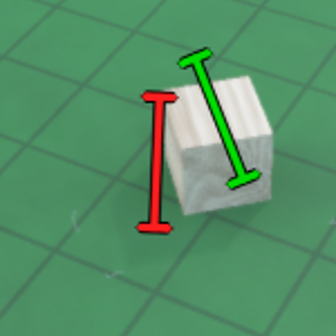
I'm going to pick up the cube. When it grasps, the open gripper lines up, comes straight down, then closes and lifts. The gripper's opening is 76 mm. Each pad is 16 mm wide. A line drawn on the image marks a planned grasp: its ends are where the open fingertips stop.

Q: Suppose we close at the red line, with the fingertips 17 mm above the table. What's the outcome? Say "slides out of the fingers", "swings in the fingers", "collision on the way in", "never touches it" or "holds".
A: slides out of the fingers
